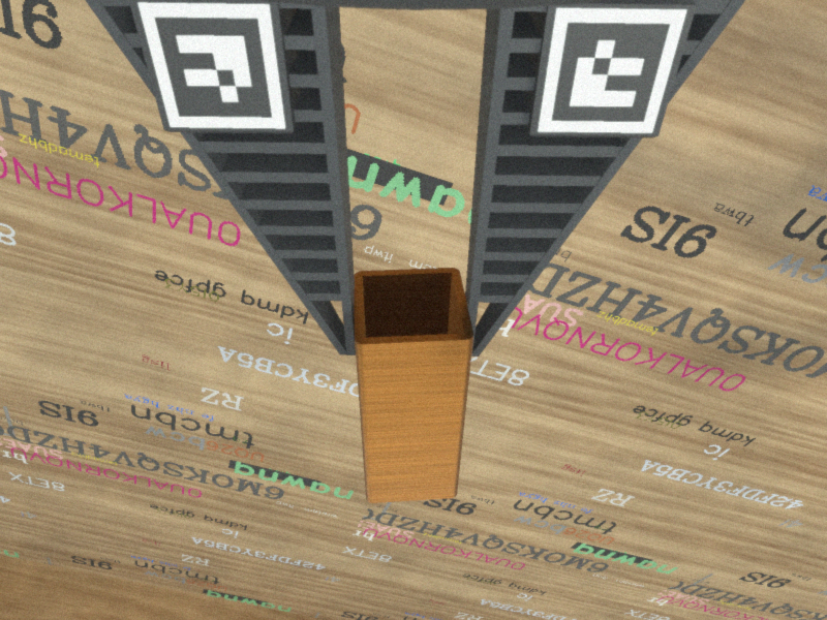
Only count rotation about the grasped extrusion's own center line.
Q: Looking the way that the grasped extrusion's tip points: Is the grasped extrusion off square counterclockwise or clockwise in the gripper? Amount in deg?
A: Counterclockwise, 5°
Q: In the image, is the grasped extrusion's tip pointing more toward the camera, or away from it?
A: Away
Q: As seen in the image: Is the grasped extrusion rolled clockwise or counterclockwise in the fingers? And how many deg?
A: Counterclockwise, 5°
